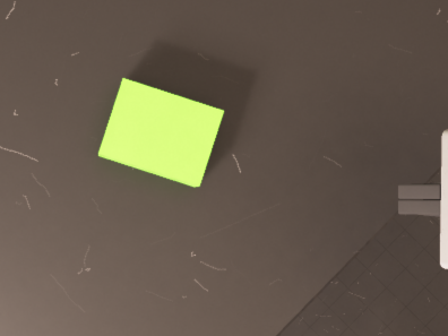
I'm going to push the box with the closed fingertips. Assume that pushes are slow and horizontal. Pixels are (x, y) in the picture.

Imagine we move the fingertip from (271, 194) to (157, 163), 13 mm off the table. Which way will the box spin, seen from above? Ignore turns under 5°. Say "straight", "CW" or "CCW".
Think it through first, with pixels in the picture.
In the picture, it goes mostly left.
The center of mass is at (159, 133).
The push's line passes below the center of mass.
Pushing left, below the center of mass, turns it clockwise.
Answer: CW
